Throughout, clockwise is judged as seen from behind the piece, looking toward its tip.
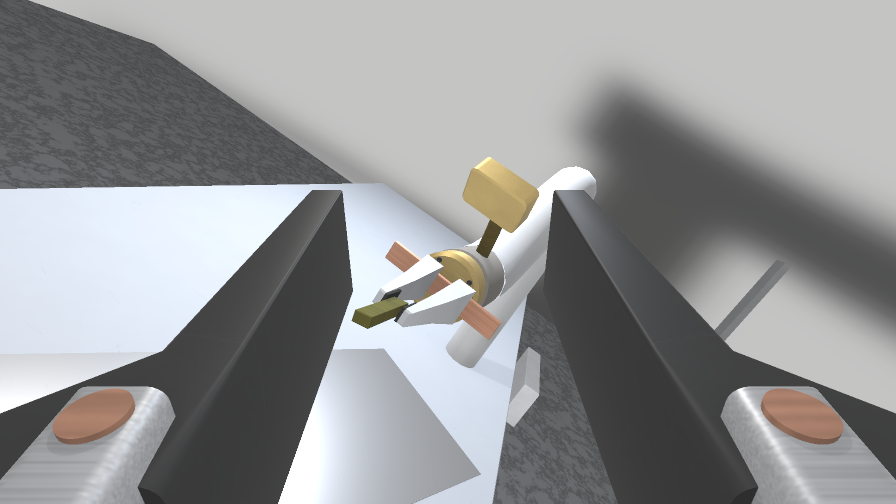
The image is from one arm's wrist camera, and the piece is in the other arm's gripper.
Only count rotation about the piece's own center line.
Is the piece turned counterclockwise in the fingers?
no

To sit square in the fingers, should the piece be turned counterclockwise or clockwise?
counterclockwise
